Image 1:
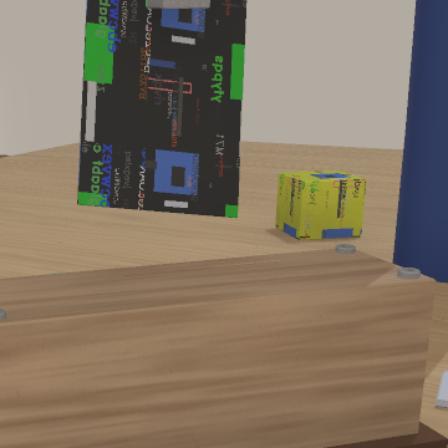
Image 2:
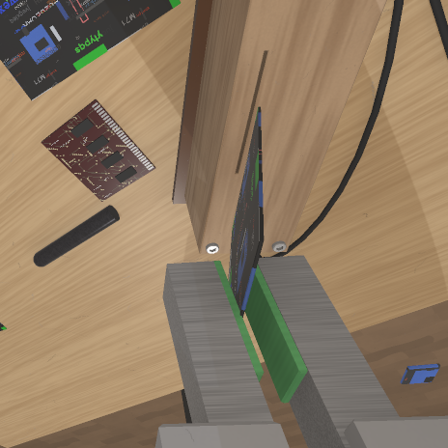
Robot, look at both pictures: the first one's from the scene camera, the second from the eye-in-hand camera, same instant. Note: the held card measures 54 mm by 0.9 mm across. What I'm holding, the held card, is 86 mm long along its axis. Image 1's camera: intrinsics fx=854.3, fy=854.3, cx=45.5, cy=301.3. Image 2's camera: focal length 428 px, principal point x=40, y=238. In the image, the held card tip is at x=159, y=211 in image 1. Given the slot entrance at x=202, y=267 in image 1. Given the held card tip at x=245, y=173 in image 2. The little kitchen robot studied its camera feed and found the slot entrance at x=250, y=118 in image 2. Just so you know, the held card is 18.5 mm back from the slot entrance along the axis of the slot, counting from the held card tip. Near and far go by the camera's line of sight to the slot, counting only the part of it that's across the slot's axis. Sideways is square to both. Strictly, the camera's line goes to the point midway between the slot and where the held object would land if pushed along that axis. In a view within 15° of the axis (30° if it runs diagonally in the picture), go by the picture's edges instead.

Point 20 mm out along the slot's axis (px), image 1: x=204, y=206
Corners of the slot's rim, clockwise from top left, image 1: x=124, y=274, x=274, y=260, x=277, y=261, x=126, y=275
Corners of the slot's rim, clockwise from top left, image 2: x=263, y=53, x=267, y=53, x=238, y=171, x=235, y=171
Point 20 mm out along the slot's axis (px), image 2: x=264, y=145
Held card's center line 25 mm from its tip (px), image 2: x=243, y=204
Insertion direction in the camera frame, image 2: [0.08, -0.70, 0.71]
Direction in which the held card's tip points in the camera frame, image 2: [0.37, -0.56, 0.74]
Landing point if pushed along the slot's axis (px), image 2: x=233, y=148
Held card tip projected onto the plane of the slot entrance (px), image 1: x=158, y=268
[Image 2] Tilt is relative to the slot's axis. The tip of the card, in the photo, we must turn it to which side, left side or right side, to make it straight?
left
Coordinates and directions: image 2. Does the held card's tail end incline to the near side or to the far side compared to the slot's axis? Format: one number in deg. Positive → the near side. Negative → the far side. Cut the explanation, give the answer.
+15.9
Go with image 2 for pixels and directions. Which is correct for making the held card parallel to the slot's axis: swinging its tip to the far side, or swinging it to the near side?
Near side
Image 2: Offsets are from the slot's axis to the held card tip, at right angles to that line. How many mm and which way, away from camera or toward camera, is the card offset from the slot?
9.7 mm away from the camera.
